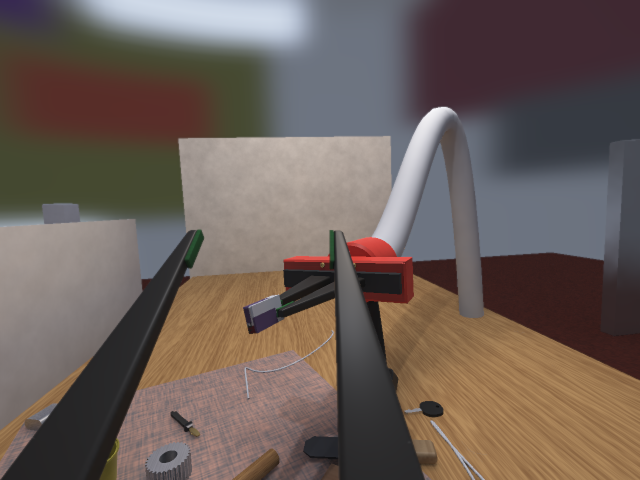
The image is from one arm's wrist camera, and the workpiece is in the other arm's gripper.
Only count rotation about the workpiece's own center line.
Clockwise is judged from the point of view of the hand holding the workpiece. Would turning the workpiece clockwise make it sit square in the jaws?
no
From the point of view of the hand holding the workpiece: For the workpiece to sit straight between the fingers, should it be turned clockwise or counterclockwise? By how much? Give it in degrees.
counterclockwise, 11°
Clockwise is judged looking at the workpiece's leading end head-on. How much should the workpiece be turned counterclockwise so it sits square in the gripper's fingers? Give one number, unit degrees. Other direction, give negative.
-11
